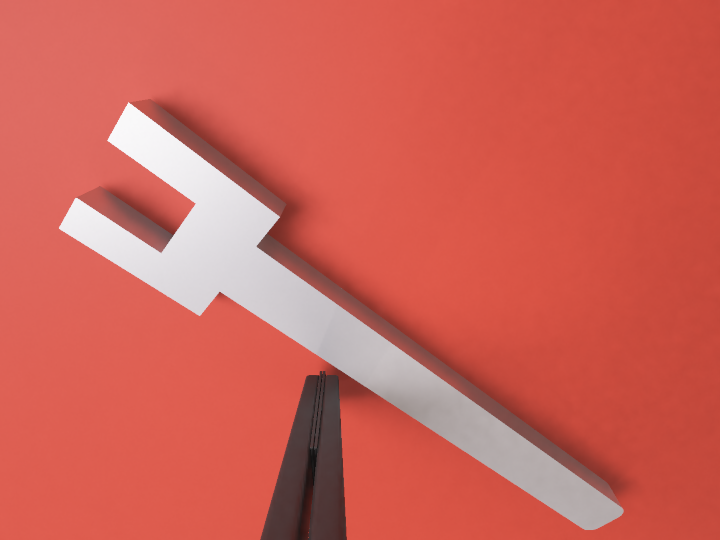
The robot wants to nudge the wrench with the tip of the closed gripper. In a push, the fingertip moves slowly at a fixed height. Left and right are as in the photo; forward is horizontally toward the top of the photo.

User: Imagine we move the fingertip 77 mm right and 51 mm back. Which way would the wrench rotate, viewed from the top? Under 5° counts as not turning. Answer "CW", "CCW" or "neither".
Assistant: neither

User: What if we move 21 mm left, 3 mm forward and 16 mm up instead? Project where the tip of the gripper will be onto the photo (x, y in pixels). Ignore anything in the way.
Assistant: (228, 429)

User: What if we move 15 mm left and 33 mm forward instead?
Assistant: (252, 284)

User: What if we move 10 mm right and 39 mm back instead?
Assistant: (361, 485)
